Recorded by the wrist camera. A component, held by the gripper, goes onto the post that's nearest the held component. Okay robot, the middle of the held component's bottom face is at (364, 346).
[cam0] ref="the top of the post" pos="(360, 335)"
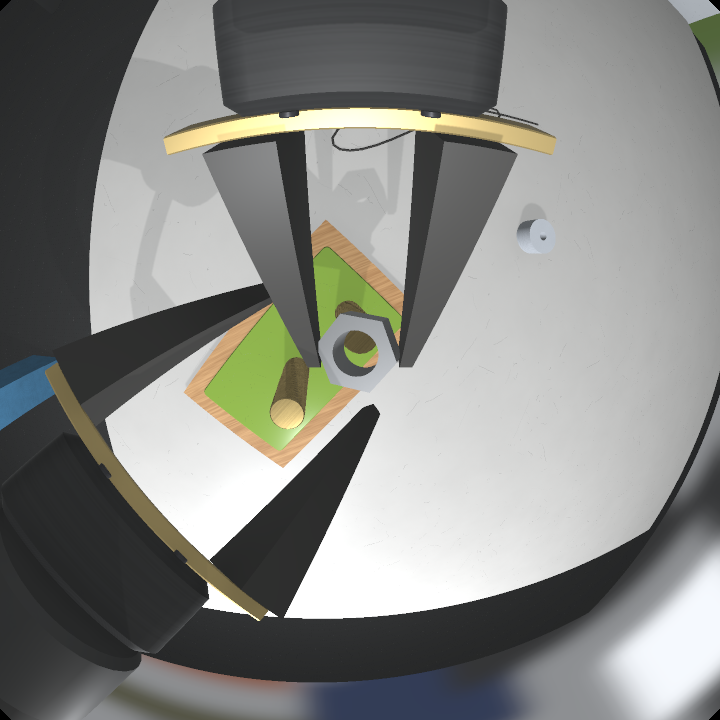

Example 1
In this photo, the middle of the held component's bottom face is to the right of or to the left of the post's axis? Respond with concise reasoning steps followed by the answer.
Leading end at (364, 346), post at (360, 335)
Gap along the axis ≈ 6.7 mm
Pushed straight on, it lands at (362, 343)
Its miss has a component of 1.6 px to the right
Scale that way ≈ 1.97 px/mm
Offset = 1.6 / 1.97 = 0.8 mm
Answer: Right
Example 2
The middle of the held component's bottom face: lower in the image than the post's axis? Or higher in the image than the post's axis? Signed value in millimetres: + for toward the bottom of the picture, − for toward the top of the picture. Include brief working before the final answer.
Leading end at (364, 346), post at (360, 335)
Gap along the axis ≈ 6.7 mm
Pushed straight on, it lands at (362, 343)
Its miss has a component of 8.0 px toward the bottom of the picture
Scale that way ≈ 1.93 px/mm
Offset = 8.0 / 1.93 = 4.1 mm
Answer: 4.1
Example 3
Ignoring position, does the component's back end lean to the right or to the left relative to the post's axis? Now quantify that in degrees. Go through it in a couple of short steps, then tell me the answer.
Leading end at (364, 346)
10 mm back along its center line: (359, 350)
If it were straight, that would be at (367, 352)
The difference has a component of 7.8 px to the left
At about 2.18 px/mm, that's 7.8 / 2.18 = 3.6 mm
Its back end leans asin(3.6 / 10) = 21° that way, so its leading end points to the right
Answer: Left, 21 degrees
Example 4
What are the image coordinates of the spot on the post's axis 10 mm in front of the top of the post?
(363, 340)
